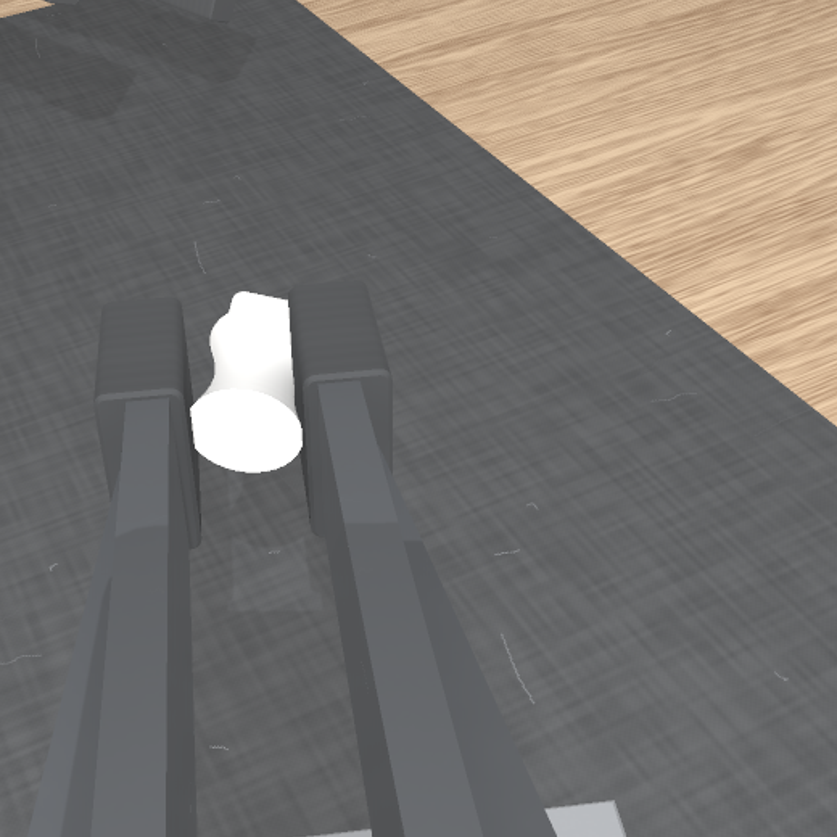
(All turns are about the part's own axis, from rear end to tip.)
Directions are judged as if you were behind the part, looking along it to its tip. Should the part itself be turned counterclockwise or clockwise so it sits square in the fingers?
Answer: counterclockwise

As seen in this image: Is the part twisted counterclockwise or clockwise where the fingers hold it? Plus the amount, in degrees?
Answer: clockwise, 14°

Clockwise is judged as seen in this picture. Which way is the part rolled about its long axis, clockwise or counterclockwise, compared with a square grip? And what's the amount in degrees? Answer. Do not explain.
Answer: clockwise, 14°
